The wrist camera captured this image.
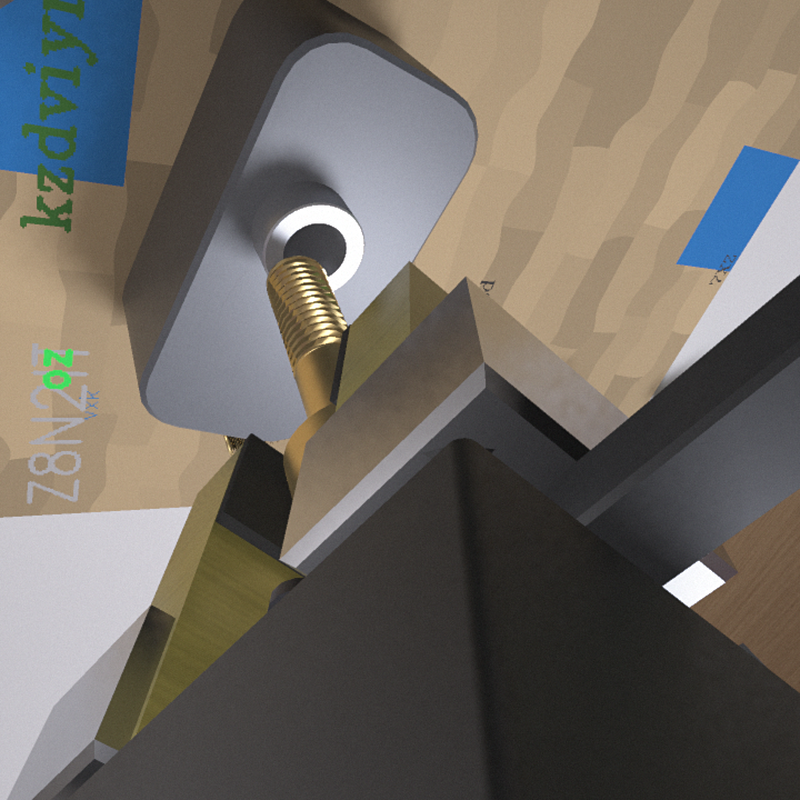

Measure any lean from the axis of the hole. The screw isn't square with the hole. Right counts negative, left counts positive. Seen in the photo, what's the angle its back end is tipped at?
4.2°

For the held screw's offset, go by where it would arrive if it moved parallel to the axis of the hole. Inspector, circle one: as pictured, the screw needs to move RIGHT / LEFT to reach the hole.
Right

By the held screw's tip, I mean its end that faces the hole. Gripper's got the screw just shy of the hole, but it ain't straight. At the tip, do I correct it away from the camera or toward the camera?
Away

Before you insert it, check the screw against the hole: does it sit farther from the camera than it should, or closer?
Farther

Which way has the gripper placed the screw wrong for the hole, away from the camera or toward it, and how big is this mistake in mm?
Away from the camera, 2.9 mm.
